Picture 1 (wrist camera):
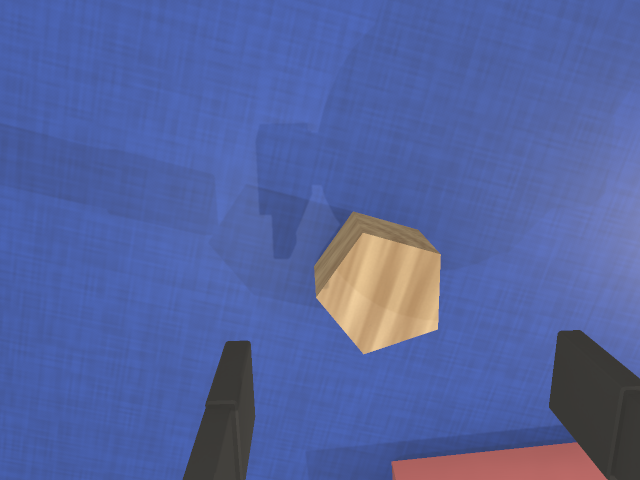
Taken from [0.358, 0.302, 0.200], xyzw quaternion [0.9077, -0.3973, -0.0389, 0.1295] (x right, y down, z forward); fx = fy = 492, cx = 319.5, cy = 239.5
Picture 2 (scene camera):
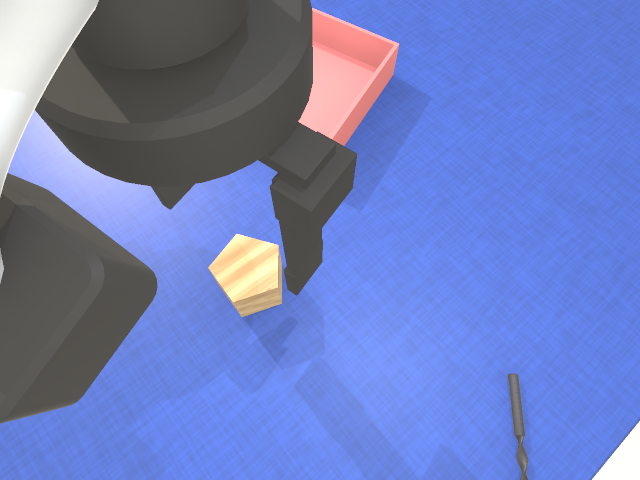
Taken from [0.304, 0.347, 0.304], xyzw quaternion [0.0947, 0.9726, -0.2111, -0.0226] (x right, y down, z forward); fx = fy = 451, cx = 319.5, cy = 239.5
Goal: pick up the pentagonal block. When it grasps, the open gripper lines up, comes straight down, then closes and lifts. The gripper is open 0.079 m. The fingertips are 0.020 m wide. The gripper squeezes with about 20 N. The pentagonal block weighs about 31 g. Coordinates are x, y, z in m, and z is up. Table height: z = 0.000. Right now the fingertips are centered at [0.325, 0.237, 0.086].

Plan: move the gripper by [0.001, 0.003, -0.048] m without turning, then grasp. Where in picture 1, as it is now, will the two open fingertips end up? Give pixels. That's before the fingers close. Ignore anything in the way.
[260, 299] and [482, 293]

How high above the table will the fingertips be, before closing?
0.038 m

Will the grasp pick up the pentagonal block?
No

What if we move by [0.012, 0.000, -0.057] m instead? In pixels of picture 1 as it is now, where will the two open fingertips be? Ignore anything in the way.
[290, 274] and [501, 268]
